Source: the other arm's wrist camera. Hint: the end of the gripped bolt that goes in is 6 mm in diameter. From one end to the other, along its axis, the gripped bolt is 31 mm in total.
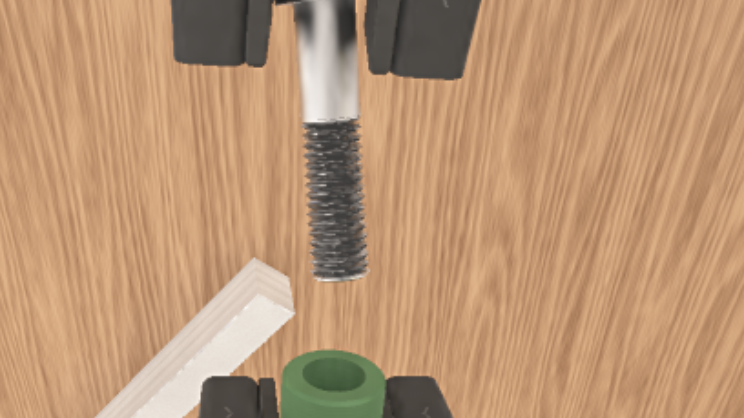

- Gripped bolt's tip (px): (340, 275)
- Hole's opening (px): (333, 374)
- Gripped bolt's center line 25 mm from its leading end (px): (324, 16)
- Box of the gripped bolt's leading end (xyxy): [311, 269, 369, 282]
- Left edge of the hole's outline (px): (302, 371)
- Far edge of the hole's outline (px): (335, 358)
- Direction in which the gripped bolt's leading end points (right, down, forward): [0.10, 0.95, 0.28]
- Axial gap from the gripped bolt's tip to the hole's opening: 9.8 mm
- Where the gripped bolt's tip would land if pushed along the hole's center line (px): (333, 358)
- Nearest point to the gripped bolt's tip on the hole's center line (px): (341, 290)

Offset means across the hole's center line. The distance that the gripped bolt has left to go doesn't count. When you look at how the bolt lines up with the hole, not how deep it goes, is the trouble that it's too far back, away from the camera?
Yes

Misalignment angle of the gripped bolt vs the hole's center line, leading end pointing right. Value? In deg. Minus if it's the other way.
7.9

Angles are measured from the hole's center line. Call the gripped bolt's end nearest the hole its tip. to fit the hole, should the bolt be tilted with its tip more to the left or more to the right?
left

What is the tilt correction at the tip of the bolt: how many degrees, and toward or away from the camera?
13.7° away from the camera

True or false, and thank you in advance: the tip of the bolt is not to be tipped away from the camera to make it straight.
False
